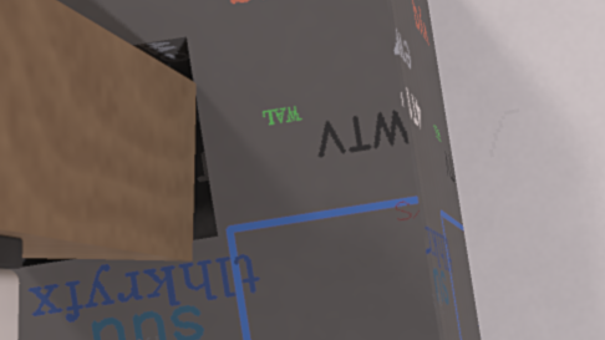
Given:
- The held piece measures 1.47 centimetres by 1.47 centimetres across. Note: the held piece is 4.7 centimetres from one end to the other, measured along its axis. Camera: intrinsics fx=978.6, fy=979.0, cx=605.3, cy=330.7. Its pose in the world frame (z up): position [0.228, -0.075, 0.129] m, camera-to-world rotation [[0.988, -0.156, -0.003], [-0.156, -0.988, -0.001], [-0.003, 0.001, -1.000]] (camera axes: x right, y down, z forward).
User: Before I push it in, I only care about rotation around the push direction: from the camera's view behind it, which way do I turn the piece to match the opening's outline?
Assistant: Counterclockwise
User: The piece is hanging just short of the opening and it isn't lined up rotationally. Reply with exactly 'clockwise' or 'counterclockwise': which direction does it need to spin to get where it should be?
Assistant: counterclockwise
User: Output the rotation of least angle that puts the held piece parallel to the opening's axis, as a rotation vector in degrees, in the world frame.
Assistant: [0, 0, 0]
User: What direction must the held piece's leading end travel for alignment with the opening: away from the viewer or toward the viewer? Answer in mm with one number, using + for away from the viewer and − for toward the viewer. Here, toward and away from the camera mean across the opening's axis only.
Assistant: 0.8
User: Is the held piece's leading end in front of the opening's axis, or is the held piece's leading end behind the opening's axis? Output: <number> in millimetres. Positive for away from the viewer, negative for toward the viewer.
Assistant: -0.8
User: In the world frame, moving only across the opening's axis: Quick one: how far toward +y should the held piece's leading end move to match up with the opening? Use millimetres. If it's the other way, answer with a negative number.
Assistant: 1.6
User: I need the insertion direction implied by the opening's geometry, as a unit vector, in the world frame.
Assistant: [0.00, 0.00, -1.00]
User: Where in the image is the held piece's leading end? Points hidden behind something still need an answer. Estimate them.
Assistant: (105, 170)
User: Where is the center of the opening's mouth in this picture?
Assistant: (102, 152)
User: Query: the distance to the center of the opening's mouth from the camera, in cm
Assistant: 9.3 cm
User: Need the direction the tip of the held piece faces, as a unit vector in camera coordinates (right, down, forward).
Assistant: [0.00, 0.00, 1.00]
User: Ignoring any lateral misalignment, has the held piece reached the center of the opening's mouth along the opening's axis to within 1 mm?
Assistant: yes
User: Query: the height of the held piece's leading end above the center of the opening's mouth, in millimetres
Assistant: 0.1 mm
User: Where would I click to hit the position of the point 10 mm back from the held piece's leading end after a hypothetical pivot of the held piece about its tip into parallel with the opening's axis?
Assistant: (34, 148)
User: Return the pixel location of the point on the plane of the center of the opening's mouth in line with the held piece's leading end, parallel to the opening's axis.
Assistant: (106, 170)
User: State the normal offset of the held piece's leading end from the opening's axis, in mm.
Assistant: 1.6 mm
